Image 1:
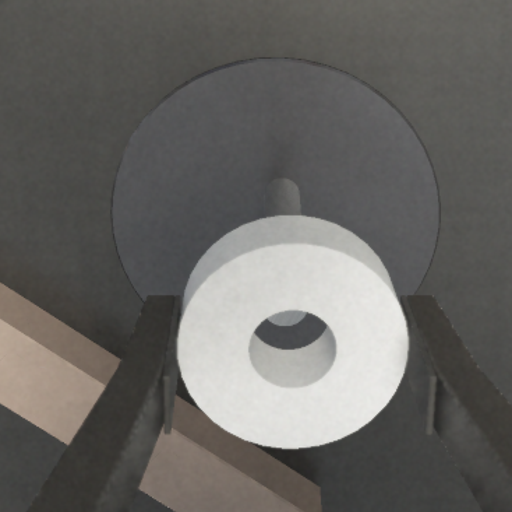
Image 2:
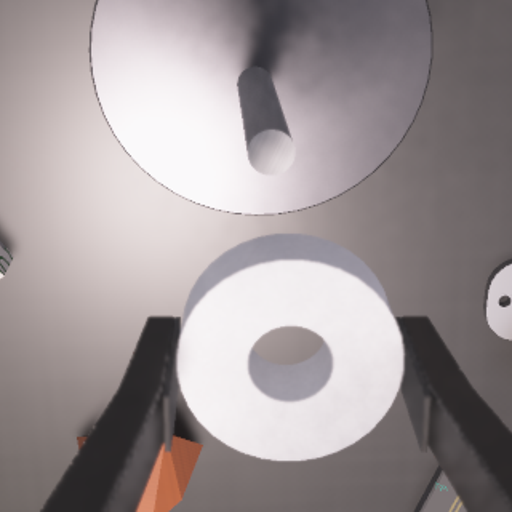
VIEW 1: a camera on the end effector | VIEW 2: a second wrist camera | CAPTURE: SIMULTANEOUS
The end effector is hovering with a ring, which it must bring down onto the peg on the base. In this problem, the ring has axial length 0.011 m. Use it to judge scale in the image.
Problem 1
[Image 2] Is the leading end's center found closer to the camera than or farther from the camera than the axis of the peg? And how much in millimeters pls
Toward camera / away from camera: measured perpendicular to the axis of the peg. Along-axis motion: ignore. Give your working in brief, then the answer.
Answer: Image 2: leading end at (286, 329), peg at (271, 152)
Image 1: leading end at (289, 313), peg at (284, 305)
Let g be the gap along the axis, d the offset away from image 2's camera, and s the offset to the right in image 2
s ≈ -3.8 mm
In image 2 it looks 29.7 mm out along the axis: 0.31 g + 0.95 d + 0.03 s = 29.7
In image 1 it looks 1.3 mm out along the axis: 0.48 g - 0.86 d + 0.14 s = 1.3
Solving: g = 37.9 mm, d = 19.0 mm
So: 19.0 mm farther
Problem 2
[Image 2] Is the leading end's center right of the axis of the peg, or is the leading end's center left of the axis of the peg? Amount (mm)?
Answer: 3.8 mm left
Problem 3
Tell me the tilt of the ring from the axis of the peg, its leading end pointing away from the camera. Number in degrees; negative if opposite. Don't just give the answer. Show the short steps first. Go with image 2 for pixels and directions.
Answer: If it were straight, the ring would be seen about 30° from end-on
It's seen about 29° from end-on
Its tail end leans 30 - 29 = 1° closer to the camera, so its leading end points farther from the camera
So: +1
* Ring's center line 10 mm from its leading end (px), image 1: (292, 346)
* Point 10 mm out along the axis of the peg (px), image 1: (285, 330)
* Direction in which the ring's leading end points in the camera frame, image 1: [0.00, -0.27, 0.96]
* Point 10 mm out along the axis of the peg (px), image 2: (275, 168)
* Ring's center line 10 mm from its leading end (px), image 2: (290, 361)
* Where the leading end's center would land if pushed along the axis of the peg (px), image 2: (270, 239)
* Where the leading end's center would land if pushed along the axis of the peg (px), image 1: (285, 221)
